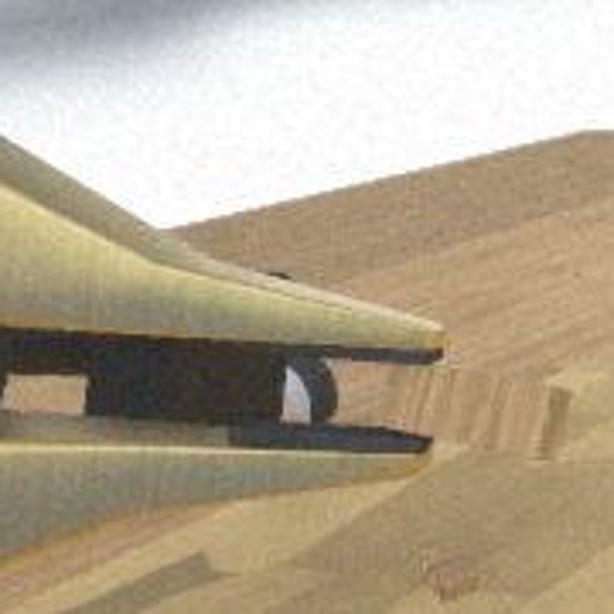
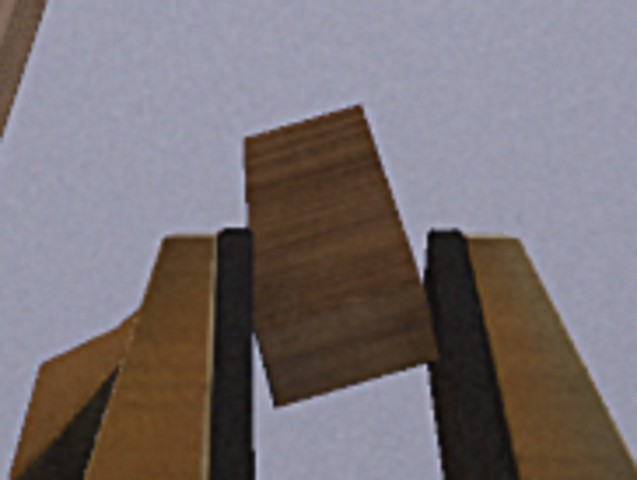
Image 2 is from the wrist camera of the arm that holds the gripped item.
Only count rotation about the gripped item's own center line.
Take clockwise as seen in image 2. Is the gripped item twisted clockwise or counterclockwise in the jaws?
Counterclockwise
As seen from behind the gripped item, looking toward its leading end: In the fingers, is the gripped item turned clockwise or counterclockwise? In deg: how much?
Counterclockwise, 15.5°
